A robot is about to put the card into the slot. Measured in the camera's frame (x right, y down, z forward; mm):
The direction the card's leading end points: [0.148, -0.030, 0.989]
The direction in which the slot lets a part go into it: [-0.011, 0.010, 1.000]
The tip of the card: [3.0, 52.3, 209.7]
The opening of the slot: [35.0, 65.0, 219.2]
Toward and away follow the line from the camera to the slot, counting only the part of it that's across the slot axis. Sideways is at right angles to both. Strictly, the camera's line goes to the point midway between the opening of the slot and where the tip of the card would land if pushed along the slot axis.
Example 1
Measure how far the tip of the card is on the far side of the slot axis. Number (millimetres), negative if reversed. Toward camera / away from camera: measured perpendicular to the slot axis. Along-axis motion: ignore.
-23
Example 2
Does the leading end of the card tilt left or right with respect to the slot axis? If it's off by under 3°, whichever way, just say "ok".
Right
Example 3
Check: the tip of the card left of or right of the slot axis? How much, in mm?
26 mm left
